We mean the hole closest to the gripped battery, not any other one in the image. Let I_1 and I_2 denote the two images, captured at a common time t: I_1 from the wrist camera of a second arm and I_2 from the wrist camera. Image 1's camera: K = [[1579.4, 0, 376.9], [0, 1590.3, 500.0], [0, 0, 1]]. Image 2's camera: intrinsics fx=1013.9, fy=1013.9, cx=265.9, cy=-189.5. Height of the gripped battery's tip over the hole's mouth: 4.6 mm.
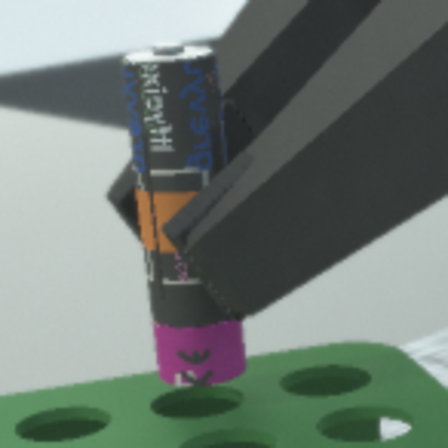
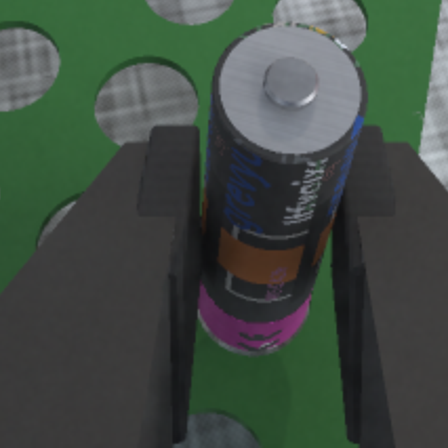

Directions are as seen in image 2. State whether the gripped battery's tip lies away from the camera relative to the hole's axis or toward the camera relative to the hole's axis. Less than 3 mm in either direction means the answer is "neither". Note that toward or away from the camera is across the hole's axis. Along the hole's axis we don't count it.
neither

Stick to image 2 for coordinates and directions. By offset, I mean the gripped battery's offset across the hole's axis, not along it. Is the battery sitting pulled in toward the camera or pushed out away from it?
Pulled in toward the camera, 1 mm.

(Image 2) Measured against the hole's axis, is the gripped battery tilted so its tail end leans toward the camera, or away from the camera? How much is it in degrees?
0°
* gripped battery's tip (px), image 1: (203, 373)
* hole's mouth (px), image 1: (197, 401)
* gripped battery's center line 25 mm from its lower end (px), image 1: (186, 220)
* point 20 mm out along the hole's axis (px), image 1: (184, 281)
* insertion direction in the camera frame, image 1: [0.06, 0.91, 0.40]
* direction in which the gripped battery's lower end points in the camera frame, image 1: [0.06, 0.91, 0.40]
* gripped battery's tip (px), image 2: (252, 290)
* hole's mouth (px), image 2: (252, 291)
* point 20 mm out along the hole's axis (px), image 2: (264, 228)
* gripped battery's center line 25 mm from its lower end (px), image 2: (268, 205)
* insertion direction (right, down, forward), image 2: [-0.08, 0.70, 0.71]
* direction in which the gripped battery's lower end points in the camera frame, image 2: [-0.08, 0.70, 0.71]
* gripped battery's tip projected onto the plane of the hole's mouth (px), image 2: (250, 303)
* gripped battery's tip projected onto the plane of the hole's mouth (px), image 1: (206, 400)

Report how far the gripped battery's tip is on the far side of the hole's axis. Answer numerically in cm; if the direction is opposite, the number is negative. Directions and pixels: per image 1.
0.0

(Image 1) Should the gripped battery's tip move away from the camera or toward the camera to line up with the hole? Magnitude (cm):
0.0 cm
